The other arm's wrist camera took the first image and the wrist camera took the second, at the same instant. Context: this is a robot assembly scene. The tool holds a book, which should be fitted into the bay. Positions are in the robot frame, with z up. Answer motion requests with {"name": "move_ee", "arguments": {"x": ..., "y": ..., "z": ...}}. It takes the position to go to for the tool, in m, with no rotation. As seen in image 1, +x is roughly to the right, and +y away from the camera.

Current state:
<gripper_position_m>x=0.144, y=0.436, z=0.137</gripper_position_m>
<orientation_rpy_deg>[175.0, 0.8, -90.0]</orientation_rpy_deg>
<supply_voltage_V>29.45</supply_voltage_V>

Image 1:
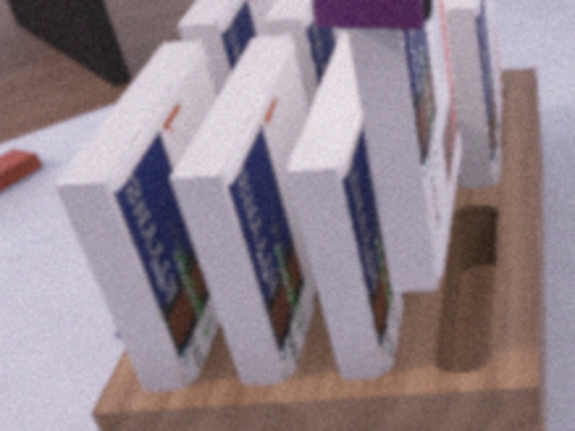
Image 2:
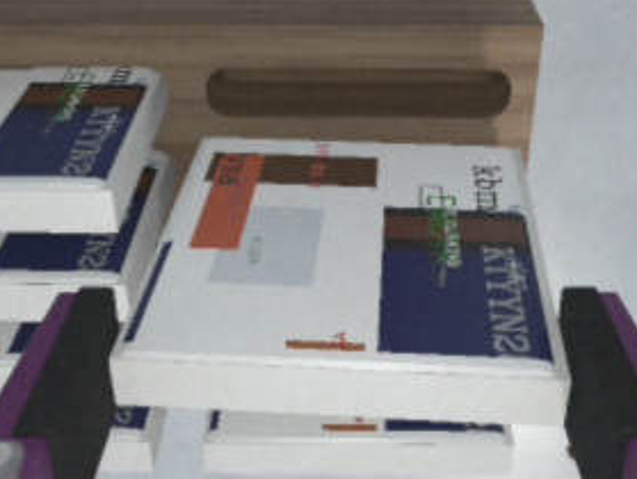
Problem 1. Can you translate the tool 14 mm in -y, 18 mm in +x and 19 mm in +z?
{"name": "move_ee", "arguments": {"x": 0.162, "y": 0.422, "z": 0.156}}
